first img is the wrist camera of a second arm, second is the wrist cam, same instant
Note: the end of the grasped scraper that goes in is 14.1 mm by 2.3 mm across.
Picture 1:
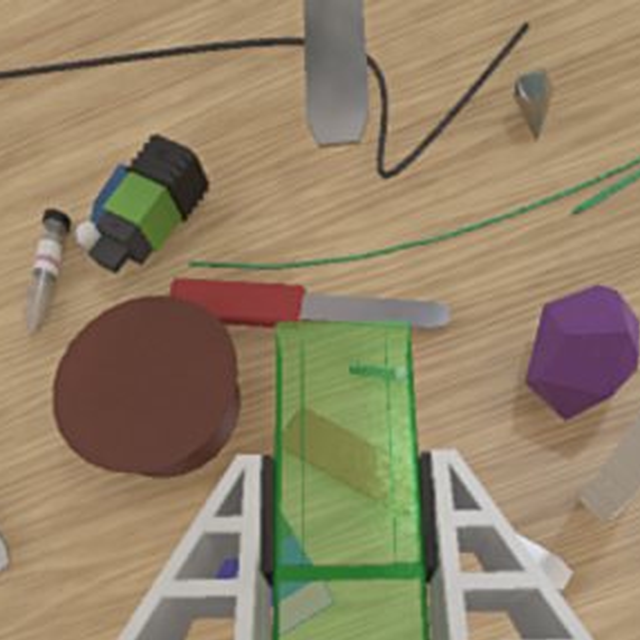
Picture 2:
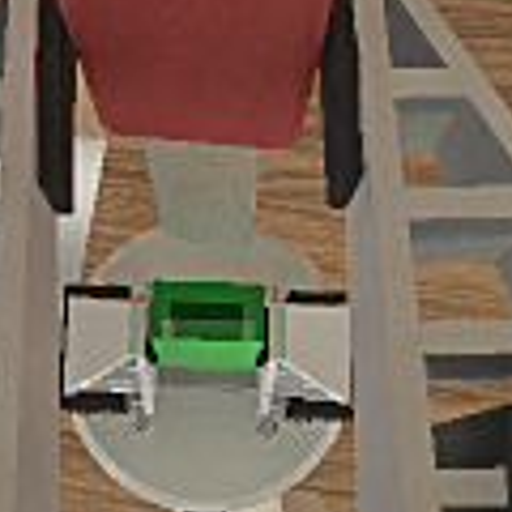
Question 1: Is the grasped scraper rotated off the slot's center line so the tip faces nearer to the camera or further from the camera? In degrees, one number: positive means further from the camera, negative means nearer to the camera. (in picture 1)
0.0
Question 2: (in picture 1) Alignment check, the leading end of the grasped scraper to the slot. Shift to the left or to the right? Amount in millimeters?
left, 0.2 mm
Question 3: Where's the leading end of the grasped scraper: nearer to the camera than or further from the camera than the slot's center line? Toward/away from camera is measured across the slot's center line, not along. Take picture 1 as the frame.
further
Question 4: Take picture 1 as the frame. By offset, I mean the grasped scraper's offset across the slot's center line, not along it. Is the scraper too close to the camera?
No.
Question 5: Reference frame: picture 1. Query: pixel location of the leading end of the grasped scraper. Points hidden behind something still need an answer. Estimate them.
(339, 144)
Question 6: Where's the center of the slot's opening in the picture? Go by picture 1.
(343, 341)
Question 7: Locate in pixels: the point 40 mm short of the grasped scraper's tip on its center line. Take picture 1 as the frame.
(333, 14)
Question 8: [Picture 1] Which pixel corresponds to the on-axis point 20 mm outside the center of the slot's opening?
(341, 253)
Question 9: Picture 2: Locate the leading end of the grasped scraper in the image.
(209, 240)
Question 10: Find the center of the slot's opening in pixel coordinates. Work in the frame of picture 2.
(207, 310)
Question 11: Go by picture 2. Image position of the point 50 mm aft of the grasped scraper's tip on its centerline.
(204, 163)
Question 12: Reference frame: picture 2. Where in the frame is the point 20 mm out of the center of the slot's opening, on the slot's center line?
(207, 296)
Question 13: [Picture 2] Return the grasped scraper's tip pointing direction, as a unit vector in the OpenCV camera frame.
[0.03, 0.31, 0.95]
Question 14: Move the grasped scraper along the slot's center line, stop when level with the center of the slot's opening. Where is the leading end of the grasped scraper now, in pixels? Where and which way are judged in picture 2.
(208, 290)
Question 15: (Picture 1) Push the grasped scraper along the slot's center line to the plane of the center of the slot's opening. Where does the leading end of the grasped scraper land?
(344, 354)
